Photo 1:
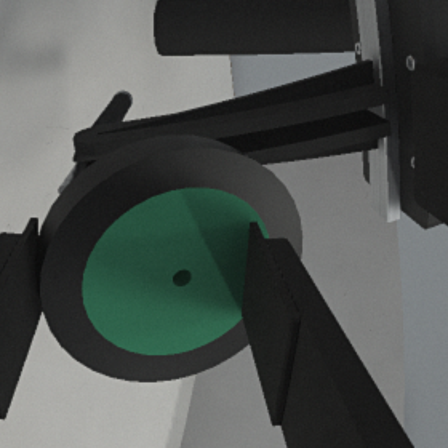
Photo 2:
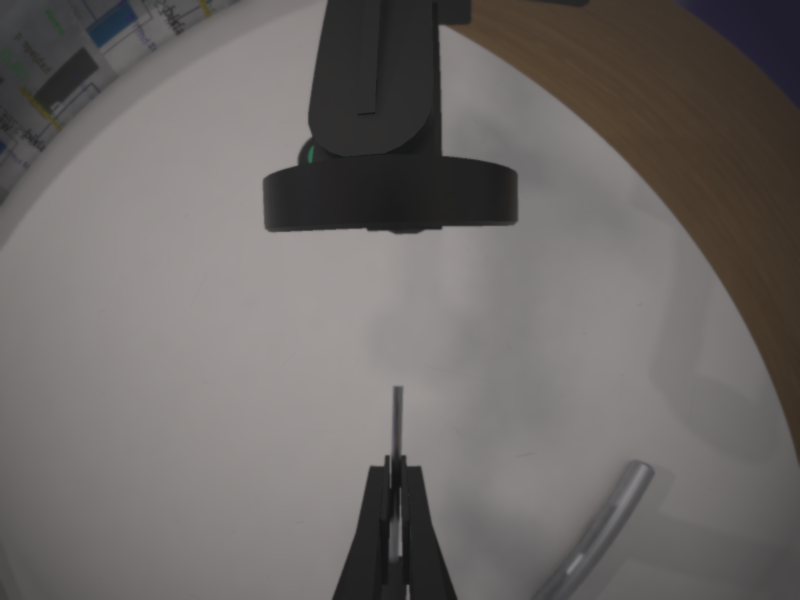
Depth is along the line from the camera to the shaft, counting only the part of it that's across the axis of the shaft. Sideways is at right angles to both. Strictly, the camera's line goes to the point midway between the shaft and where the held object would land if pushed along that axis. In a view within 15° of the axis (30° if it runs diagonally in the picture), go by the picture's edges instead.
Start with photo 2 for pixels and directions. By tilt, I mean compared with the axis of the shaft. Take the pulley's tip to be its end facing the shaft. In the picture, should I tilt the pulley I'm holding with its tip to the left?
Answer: Yes
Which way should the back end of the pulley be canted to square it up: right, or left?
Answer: It should be canted right.
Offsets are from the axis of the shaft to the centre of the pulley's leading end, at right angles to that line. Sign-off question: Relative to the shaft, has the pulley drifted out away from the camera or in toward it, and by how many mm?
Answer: In toward the camera, 29.7 mm
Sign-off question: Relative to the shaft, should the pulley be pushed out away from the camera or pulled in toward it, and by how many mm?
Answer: Out away from the camera, 29.7 mm
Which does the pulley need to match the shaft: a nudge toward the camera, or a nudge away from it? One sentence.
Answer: It needs a nudge away from the camera.
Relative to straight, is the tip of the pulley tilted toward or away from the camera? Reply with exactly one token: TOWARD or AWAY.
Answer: AWAY
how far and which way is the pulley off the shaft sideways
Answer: 2.7 mm left
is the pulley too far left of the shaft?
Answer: yes
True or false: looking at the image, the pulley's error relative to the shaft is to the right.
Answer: False
